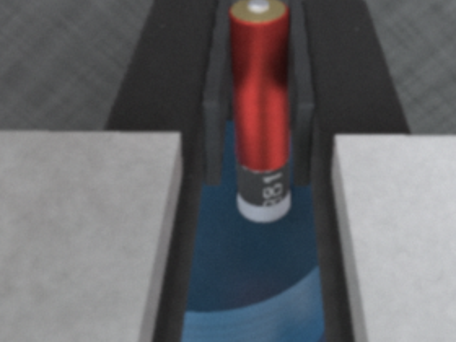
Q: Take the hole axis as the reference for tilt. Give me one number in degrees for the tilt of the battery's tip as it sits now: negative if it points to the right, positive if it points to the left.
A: -2°
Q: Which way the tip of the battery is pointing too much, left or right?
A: It points too much to the right.
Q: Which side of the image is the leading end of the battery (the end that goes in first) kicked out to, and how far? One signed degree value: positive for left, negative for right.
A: -2°
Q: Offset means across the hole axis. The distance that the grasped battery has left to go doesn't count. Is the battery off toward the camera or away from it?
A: toward
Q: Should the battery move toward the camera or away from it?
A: away
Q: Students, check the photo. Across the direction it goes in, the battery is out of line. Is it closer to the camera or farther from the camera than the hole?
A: Closer
